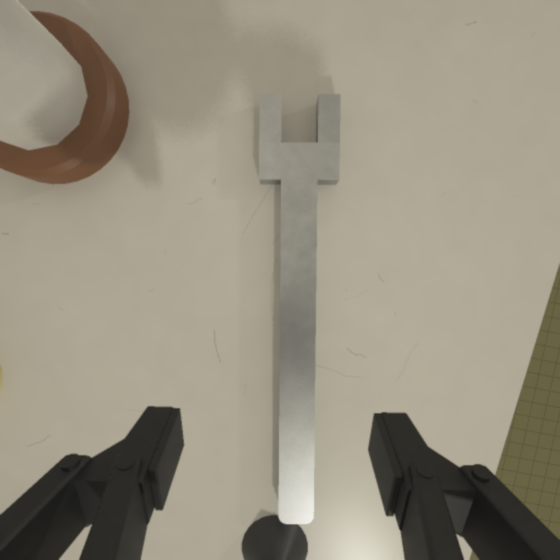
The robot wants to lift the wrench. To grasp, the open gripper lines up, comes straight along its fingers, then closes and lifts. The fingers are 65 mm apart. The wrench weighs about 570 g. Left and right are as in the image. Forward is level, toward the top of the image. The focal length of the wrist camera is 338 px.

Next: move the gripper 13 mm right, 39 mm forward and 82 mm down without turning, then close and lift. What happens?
It's held firmly, and lifts cleanly.

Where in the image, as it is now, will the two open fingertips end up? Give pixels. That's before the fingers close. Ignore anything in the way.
[244, 294] and [355, 297]

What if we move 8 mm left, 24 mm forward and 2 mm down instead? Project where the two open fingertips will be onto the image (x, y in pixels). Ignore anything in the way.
[159, 356] and [345, 361]

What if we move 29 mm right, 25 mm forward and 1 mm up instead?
[265, 356] and [455, 361]

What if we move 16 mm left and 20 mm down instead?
[158, 402] and [318, 406]
